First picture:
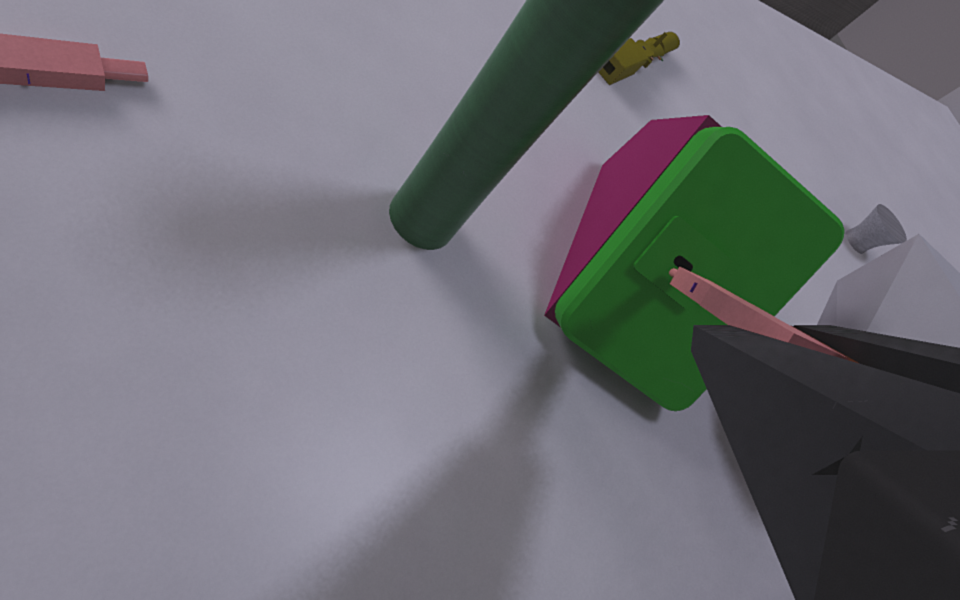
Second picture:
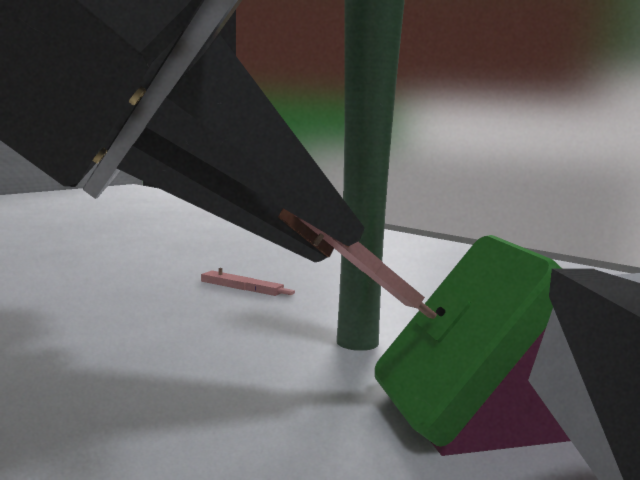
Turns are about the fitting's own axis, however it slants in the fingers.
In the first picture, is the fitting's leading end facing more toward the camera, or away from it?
away
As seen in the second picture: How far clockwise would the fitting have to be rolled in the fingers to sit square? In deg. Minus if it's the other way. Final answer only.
-24
